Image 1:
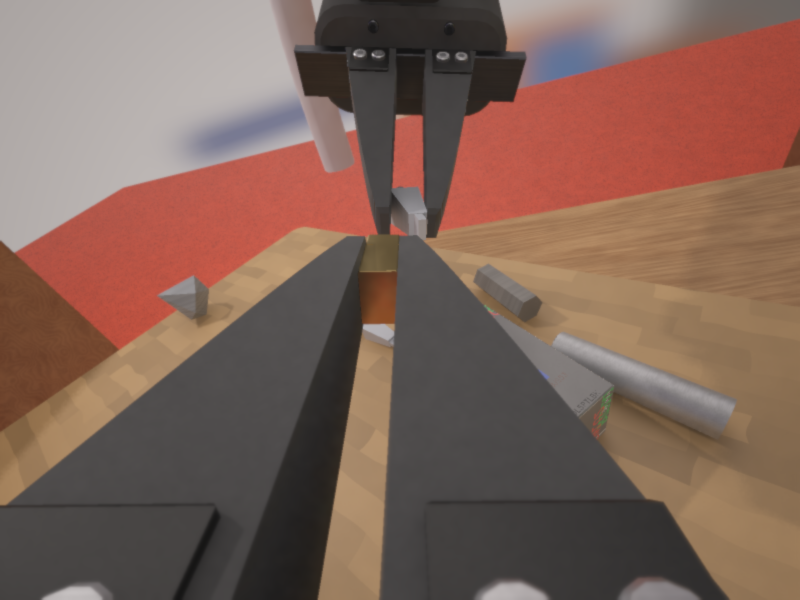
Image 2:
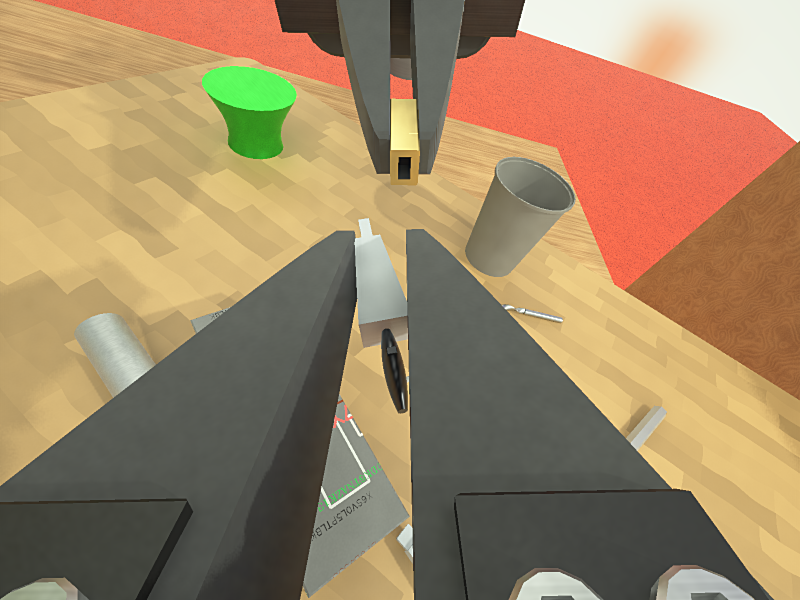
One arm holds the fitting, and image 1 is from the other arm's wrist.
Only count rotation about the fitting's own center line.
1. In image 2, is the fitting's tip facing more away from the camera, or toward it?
away

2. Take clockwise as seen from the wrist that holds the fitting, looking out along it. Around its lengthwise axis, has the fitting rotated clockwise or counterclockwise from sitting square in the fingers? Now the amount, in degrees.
clockwise, 2.2 deg

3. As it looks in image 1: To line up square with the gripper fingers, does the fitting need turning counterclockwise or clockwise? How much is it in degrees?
clockwise, 2.2 deg
